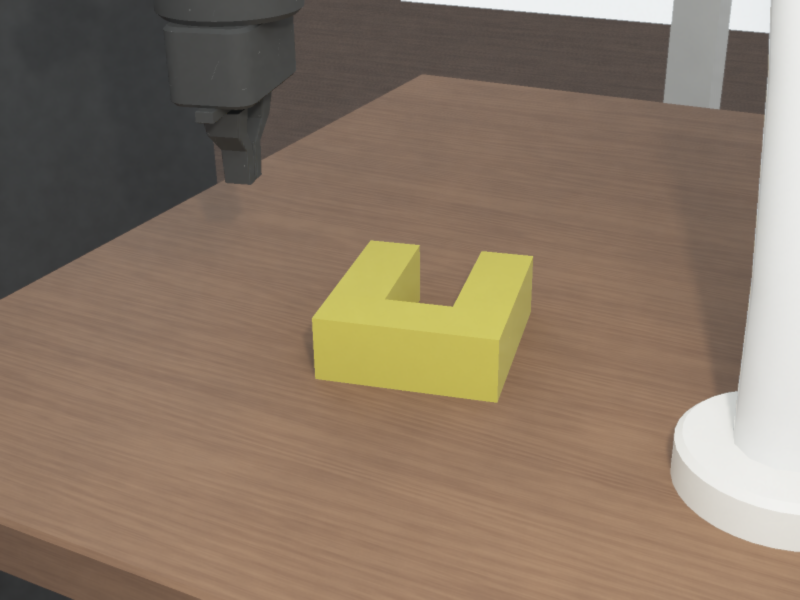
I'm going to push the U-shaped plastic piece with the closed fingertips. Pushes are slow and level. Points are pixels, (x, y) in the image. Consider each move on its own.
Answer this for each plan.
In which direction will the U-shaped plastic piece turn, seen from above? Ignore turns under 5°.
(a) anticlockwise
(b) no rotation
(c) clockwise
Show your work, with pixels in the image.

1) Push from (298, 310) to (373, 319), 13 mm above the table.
Center of mass: (426, 319)
Looking along the push, its line passes 1 mm left of the center of mass.
That leaves almost no lever to turn it.
Answer: b

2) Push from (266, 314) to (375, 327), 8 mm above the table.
Center of mass: (426, 319)
Looking along the push, its line passes 1 mm left of the center of mass.
That leaves almost no lever to turn it.
Answer: b

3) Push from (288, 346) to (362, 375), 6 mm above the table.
Center of mass: (426, 319)
Looking along the push, its line passes 49 mm right of the center of mass.
Pushing on the right turns it counterclockwise.
Answer: a

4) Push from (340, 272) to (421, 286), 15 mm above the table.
Center of mass: (426, 319)
Looking along the push, its line passes 39 mm left of the center of mass.
Pushing on the left turns it clockwise.
Answer: c

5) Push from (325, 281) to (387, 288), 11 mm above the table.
Center of mass: (426, 319)
Looking along the push, its line passes 42 mm left of the center of mass.
Pushing on the left turns it clockwise.
Answer: c

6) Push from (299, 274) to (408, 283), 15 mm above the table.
Center of mass: (426, 319)
Looking along the push, its line passes 44 mm left of the center of mass.
Pushing on the left turns it clockwise.
Answer: c
